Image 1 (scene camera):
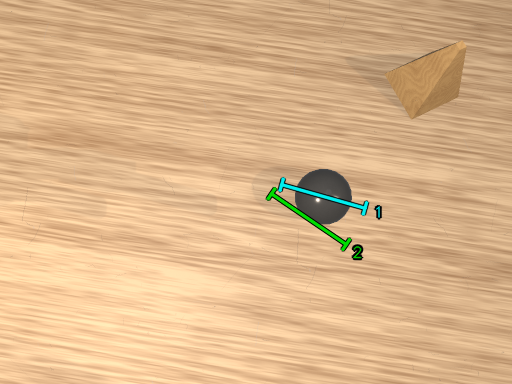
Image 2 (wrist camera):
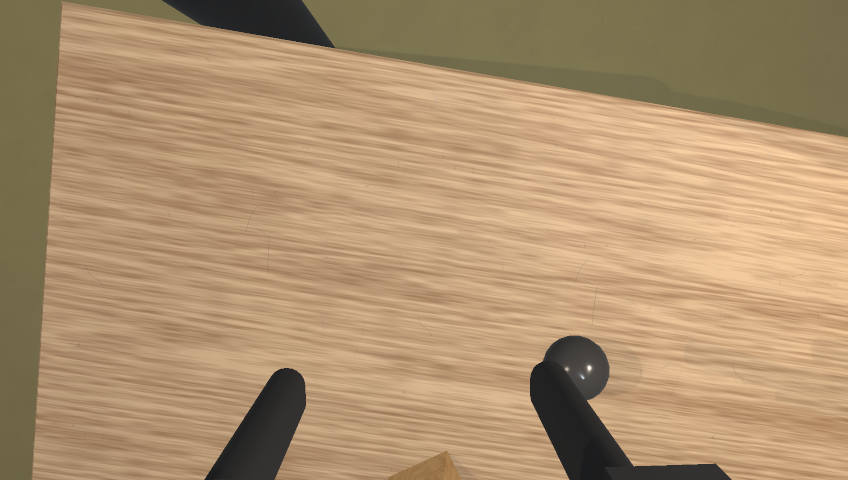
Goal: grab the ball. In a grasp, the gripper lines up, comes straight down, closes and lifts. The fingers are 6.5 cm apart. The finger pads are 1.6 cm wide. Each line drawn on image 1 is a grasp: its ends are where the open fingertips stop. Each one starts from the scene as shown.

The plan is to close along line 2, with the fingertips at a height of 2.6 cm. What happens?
A finger catches its edge, and pushes it aside.

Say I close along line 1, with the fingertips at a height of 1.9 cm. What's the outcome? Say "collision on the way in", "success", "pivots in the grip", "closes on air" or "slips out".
success
